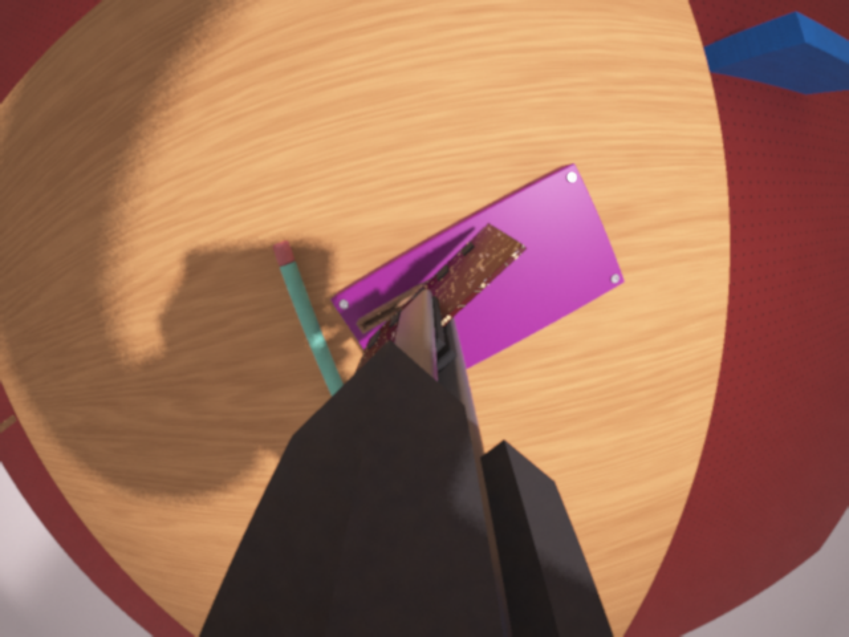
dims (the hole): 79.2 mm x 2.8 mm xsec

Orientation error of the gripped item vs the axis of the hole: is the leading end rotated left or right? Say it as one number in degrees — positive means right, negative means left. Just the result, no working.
1
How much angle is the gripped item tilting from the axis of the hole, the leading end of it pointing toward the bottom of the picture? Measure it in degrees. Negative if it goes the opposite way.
-1
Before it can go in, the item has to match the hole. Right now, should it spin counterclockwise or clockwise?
clockwise
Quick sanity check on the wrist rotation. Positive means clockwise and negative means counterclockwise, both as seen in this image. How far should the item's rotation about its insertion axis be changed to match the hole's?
15°
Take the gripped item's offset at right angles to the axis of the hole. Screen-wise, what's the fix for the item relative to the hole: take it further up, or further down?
Take it further down on the screen.
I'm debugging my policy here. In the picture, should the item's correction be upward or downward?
Downward
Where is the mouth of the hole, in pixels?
[431, 287]
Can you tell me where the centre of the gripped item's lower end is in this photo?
[427, 283]
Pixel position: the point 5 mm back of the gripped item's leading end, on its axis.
[426, 286]
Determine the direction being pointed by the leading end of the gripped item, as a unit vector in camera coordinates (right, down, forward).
[0.03, -0.34, 0.94]
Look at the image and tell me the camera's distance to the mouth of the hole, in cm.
17.5 cm
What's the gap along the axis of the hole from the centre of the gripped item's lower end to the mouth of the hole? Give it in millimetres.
Hard to tell when looking along the axis: roughly 0 to 11 mm. A side view would settle it.
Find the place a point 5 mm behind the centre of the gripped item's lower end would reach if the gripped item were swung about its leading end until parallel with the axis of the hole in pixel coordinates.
[427, 286]
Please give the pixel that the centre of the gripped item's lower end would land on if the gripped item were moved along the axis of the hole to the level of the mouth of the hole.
[427, 280]
